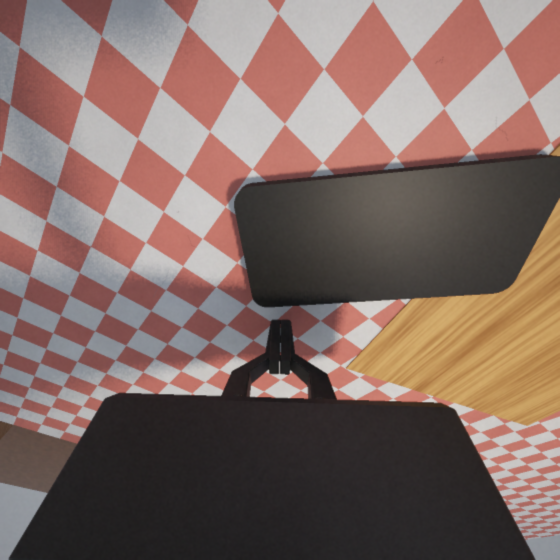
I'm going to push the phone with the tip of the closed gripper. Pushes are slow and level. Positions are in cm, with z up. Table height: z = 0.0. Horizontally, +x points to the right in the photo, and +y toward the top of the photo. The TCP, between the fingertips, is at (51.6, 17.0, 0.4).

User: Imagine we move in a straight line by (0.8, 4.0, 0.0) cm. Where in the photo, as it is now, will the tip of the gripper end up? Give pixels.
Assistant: (294, 275)

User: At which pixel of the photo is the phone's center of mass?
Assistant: (382, 243)

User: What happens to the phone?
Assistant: It slides, and turns clockwise by about 15° (seen from above).

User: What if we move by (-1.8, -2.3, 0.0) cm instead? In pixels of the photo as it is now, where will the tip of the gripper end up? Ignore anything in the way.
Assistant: (255, 349)

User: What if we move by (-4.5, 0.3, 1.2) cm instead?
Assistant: (207, 334)

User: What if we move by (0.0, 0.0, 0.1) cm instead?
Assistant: (280, 327)

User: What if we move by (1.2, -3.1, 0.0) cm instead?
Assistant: (297, 357)
